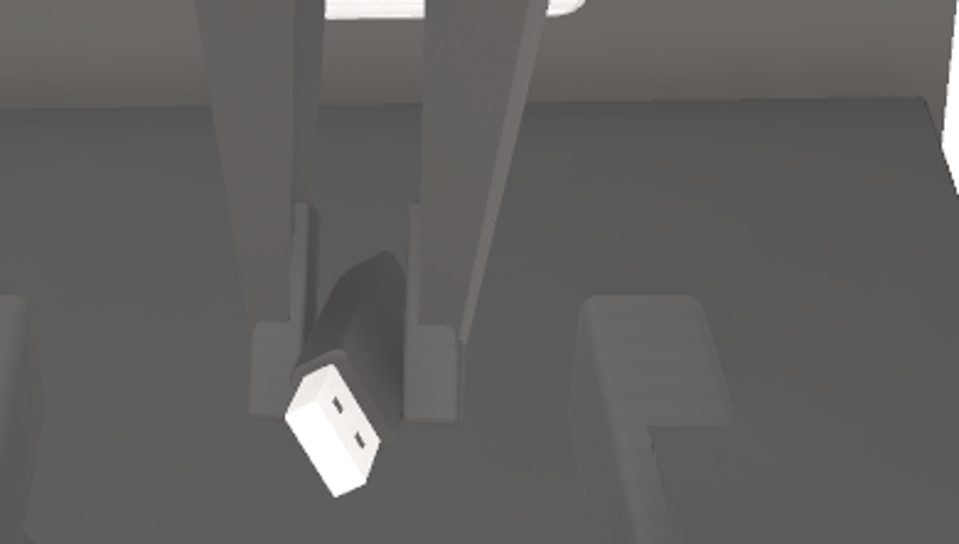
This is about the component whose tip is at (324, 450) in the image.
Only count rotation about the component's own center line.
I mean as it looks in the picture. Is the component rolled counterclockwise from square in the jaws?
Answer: Yes
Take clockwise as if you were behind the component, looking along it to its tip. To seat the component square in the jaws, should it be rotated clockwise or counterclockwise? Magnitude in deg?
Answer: 28.3° counterclockwise
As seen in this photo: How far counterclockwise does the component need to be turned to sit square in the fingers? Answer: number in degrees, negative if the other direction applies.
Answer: -28.3
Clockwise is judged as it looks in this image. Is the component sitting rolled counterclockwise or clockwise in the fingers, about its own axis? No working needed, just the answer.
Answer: Counterclockwise
